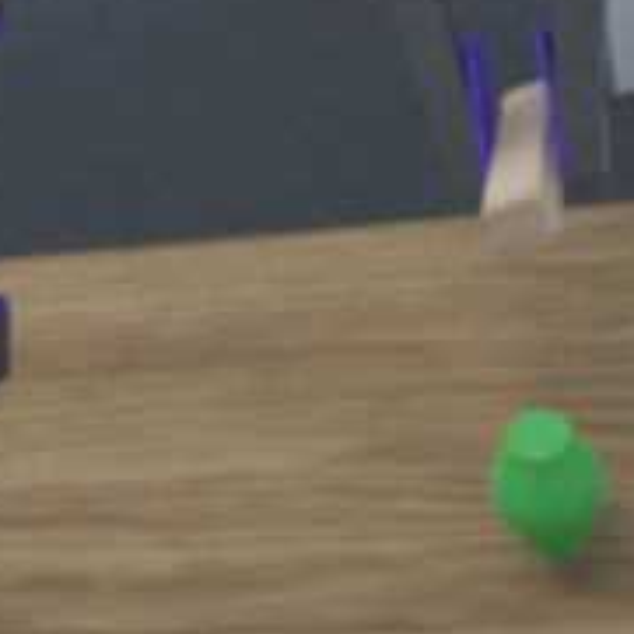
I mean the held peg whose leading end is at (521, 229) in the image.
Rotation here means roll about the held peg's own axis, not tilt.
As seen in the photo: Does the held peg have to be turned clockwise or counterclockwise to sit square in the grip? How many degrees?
clockwise, 12 degrees

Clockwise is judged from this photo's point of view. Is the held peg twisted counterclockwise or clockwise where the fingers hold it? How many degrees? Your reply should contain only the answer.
counterclockwise, 12 degrees

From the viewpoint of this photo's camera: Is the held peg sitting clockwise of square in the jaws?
no

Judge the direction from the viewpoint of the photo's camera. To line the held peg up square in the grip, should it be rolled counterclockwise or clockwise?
clockwise
